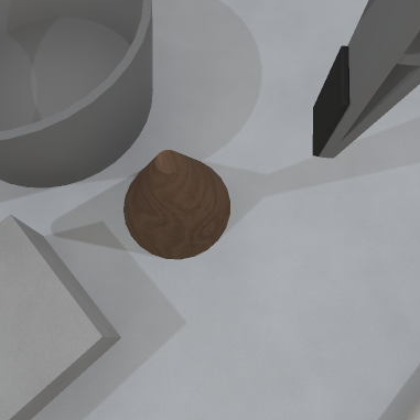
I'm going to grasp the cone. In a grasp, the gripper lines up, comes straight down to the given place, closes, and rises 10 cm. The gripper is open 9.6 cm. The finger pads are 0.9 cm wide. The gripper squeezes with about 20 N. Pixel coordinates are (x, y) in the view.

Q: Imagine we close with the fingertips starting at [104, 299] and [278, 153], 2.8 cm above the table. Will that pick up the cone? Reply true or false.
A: false
